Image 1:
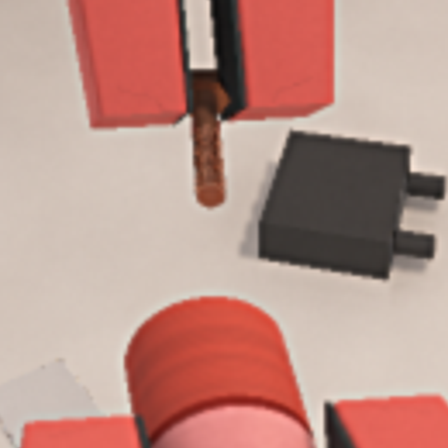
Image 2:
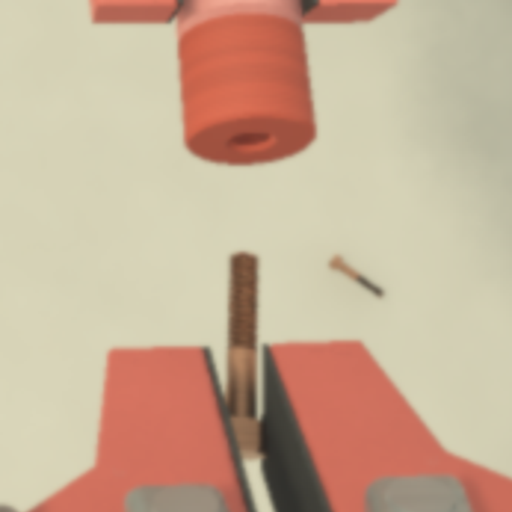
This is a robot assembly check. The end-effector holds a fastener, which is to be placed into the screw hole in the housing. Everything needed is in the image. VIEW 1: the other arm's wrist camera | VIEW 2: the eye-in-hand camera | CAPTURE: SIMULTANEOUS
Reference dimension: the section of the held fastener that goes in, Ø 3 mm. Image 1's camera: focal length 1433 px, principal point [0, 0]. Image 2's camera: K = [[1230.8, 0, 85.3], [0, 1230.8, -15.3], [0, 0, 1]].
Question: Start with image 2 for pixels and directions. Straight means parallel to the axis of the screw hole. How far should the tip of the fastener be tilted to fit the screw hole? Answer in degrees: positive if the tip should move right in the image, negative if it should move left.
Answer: -6°

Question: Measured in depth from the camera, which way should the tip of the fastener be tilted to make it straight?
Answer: Toward the camera

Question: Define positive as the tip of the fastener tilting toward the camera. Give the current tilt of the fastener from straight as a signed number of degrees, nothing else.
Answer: -3

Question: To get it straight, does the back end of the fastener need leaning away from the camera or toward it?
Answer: Away from the camera

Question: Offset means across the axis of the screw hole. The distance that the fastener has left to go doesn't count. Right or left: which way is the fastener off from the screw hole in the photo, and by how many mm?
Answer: Left, 2 mm

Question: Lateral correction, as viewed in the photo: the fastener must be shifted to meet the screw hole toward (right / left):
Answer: Right

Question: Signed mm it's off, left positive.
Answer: 2 mm

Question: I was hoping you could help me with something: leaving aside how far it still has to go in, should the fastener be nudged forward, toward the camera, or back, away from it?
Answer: back

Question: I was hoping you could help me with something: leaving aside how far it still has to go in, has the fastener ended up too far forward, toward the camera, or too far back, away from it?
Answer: forward
